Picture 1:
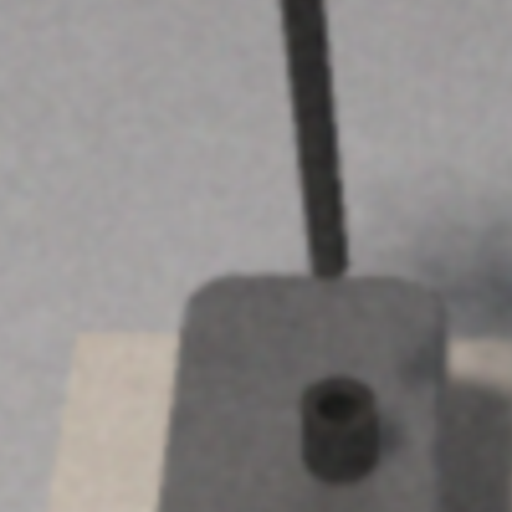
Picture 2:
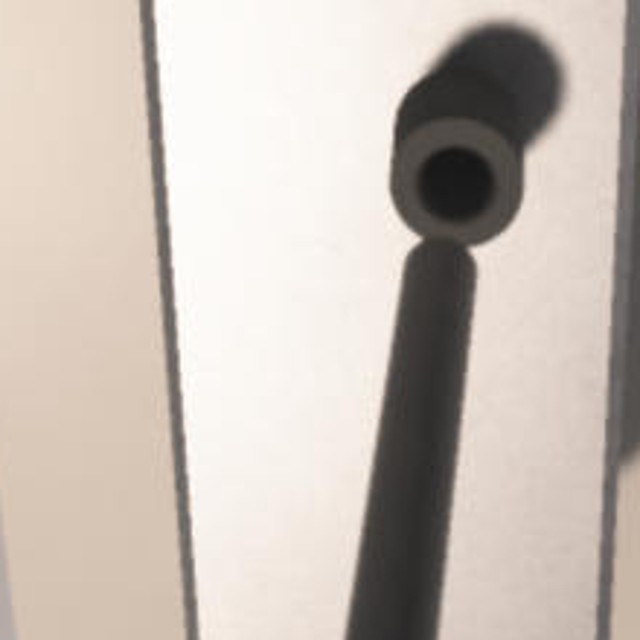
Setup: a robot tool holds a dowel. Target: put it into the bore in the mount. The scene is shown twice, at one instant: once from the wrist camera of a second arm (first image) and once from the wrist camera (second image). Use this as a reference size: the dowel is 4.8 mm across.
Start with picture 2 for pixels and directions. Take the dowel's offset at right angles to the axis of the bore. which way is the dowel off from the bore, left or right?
left
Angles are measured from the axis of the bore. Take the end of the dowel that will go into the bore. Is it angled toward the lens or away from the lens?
Toward the lens
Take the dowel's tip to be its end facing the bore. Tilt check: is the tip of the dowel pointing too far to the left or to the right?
right
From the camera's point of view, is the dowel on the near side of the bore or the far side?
The near side.
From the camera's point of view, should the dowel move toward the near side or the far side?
Toward the far side.
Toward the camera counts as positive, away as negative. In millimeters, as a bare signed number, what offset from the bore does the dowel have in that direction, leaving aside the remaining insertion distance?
3.0
